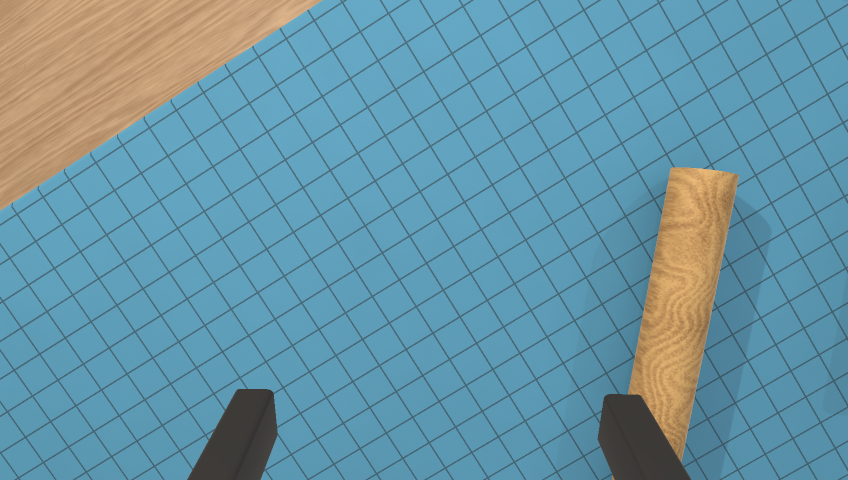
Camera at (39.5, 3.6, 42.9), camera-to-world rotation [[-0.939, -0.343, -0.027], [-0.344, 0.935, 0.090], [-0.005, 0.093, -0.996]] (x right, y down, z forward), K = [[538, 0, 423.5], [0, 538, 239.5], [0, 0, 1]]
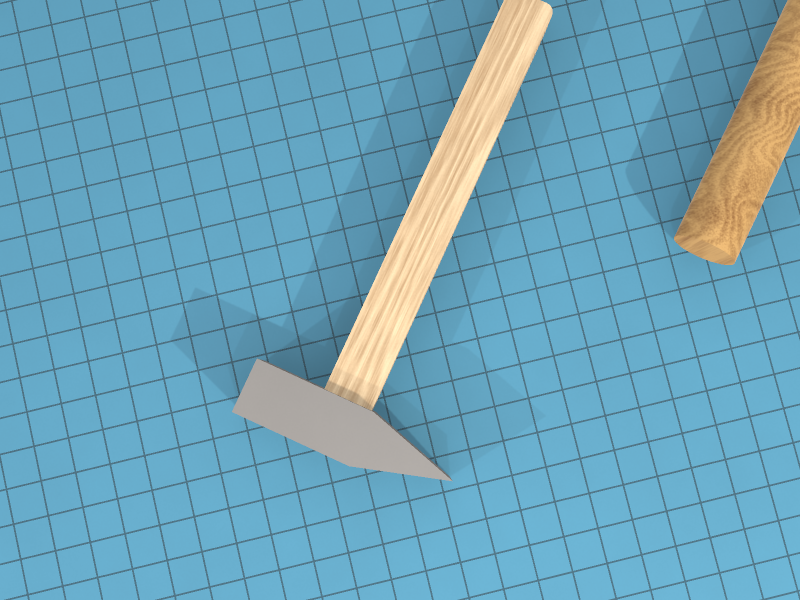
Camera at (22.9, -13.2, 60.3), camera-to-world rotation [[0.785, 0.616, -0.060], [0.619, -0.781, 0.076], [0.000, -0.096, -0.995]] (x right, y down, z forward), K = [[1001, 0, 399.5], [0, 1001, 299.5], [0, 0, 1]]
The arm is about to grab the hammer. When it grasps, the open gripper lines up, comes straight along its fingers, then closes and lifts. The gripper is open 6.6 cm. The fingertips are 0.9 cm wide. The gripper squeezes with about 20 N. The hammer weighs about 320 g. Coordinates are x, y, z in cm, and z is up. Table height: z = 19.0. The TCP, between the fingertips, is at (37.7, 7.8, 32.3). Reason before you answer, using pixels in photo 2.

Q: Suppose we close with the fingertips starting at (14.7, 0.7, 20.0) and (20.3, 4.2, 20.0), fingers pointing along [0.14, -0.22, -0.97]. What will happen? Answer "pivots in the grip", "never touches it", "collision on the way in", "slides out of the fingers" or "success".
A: Open fingertips: (452, 10) and (610, 25)
Their height above the table: 1.0 cm
Way in: clear.
The fingers overlap it by 0.8 cm from their tips.
Width at the pads: 2.2 cm
Once gripped, the pads press on it about 10° from head-on.
Weight: about 320 g
Center of mass: (343, 395)
That's more twist than the pads can resist.
Answer: pivots in the grip
